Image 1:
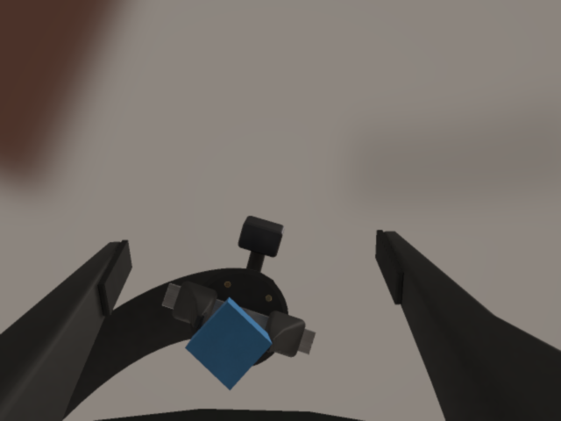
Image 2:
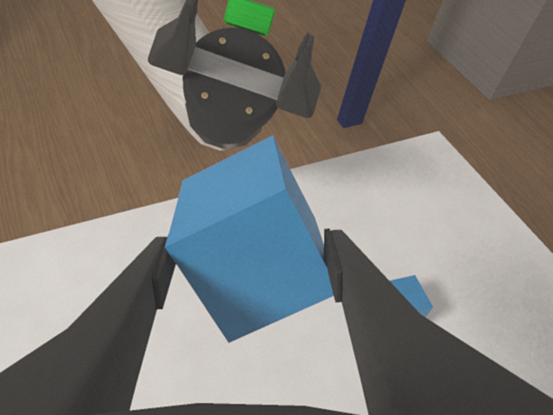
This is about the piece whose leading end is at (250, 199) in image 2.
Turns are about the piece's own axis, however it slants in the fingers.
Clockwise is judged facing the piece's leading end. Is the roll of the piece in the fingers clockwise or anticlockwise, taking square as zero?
clockwise

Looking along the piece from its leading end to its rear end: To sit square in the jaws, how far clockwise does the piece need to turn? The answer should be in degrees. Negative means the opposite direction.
-25

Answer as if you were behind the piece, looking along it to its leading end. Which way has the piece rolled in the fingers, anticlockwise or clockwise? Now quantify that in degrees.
25° anticlockwise
